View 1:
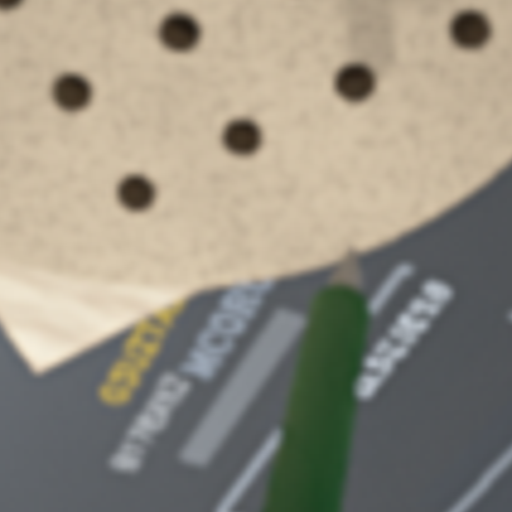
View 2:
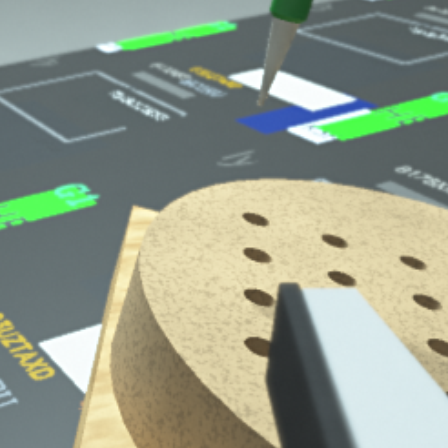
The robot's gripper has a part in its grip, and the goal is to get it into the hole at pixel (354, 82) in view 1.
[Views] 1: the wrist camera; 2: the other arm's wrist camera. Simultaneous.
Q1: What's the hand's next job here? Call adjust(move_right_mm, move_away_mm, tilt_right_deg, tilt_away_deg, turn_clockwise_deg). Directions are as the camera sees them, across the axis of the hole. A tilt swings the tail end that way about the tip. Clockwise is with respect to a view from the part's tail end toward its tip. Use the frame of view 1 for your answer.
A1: adjust(2.6, -15.2, 6, -3, 0)
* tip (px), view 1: [351, 248]
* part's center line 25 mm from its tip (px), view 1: [335, 333]
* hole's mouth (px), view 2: [259, 297]
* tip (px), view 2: [259, 105]
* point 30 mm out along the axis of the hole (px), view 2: [305, 177]
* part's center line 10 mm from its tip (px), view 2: [274, 58]
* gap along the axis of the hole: 40 mm
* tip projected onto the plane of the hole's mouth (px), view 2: [204, 265]
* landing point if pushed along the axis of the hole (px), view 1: [346, 167]
